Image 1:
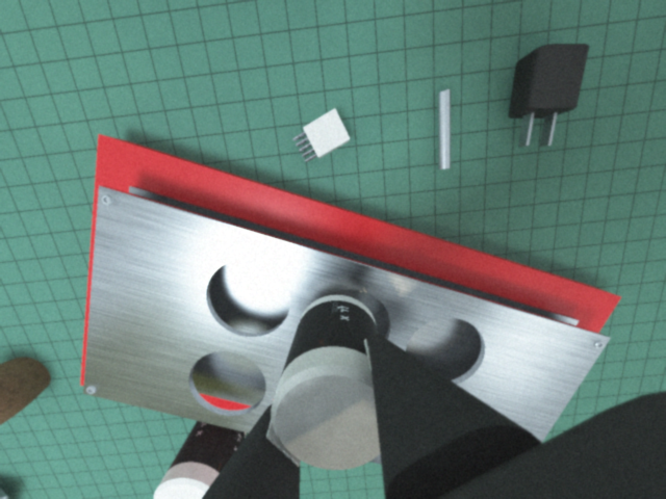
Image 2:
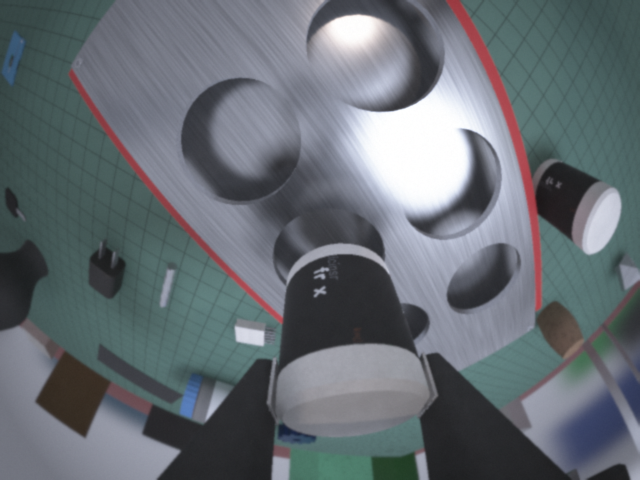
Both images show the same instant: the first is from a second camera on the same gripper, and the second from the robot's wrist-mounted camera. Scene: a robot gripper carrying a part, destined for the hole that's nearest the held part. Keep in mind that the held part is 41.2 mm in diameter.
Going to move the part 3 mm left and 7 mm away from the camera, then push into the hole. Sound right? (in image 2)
Not yet. That move goes the wrong way. Move the part 3 mm left and 7 mm toward the camera. Then slide it straight in.
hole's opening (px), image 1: (349, 327)
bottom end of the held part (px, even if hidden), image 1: (337, 329)
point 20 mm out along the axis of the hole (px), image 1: (352, 350)
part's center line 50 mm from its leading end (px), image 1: (334, 410)
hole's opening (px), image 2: (329, 261)
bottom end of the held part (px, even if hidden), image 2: (338, 284)
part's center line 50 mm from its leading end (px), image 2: (352, 402)
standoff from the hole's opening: 6 mm
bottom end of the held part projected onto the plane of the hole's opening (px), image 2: (337, 274)
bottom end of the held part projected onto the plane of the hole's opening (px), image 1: (337, 322)
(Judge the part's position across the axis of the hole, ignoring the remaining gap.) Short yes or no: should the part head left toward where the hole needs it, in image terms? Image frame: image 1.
No
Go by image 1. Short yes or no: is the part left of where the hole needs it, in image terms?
Yes
